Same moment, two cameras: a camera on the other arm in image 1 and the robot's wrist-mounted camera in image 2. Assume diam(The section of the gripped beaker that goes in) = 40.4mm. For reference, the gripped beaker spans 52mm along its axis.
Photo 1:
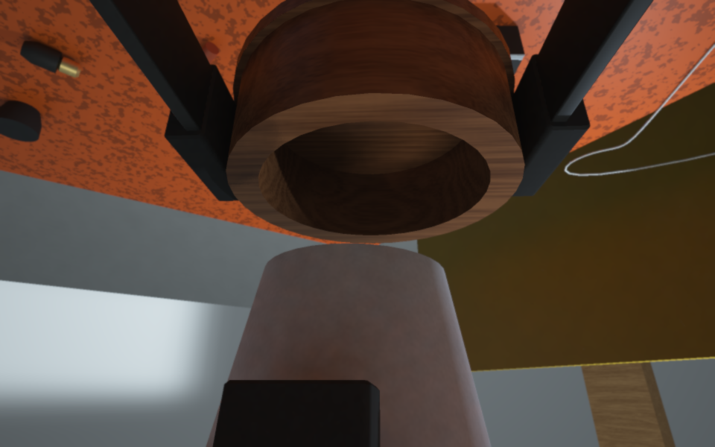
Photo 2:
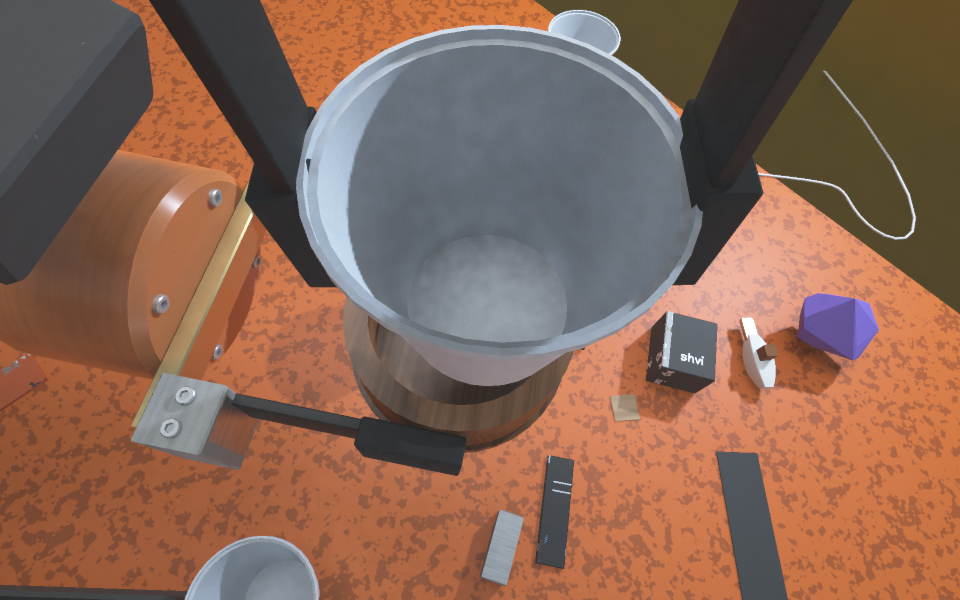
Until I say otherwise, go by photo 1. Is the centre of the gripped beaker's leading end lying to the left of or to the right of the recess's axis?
Left
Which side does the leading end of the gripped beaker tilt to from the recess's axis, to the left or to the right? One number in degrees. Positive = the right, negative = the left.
1
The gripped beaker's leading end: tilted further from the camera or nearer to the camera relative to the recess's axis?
Further
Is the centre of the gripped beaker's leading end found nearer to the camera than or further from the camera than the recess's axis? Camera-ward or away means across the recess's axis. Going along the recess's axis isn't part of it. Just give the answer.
Further
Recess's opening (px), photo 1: (373, 193)
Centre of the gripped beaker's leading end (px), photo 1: (354, 277)
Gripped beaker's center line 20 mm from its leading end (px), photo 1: (352, 370)
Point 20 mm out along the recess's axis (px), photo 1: (374, 277)
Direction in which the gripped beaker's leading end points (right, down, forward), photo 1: [0.02, -0.90, 0.43]
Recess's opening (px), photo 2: (461, 312)
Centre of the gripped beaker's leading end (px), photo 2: (487, 304)
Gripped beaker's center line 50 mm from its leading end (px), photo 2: (500, 172)
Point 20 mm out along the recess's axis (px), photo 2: (464, 279)
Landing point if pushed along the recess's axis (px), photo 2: (482, 332)
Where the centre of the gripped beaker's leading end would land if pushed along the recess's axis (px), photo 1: (355, 206)
